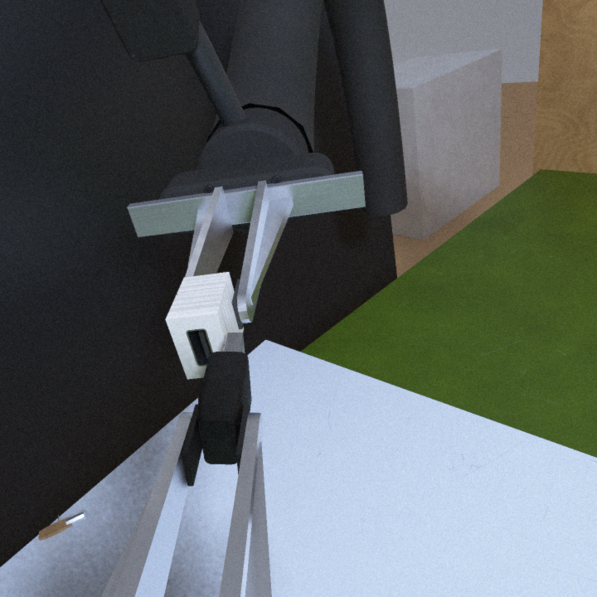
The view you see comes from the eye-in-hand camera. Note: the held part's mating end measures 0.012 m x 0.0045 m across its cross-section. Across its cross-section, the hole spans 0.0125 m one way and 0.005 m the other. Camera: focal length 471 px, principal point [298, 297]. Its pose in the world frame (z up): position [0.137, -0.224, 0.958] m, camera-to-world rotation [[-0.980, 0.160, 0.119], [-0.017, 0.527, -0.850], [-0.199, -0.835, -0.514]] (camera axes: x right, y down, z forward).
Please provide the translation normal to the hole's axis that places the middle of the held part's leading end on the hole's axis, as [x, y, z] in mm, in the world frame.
[10.3, 0.0, 1.4]

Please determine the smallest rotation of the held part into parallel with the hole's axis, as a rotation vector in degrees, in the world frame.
[1, 0, 0]

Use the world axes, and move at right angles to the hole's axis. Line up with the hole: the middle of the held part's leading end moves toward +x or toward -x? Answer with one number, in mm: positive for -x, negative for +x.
-10

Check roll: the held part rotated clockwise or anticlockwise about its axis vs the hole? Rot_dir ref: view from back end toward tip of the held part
clockwise

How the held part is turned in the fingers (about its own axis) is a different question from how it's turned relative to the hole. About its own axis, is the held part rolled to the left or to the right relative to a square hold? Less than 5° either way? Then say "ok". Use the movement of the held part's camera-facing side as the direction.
ok

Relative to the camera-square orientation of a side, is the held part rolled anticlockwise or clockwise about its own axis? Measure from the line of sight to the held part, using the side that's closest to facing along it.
anticlockwise

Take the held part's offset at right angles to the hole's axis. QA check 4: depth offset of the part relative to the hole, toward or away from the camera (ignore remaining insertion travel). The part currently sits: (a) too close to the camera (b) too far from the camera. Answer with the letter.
a

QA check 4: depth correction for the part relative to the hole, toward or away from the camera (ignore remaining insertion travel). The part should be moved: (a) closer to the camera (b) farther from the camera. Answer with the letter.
b
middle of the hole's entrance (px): [201, 347]
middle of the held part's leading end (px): [236, 348]
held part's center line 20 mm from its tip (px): [227, 400]
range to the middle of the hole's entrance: 14.0 cm
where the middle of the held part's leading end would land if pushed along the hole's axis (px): [237, 346]
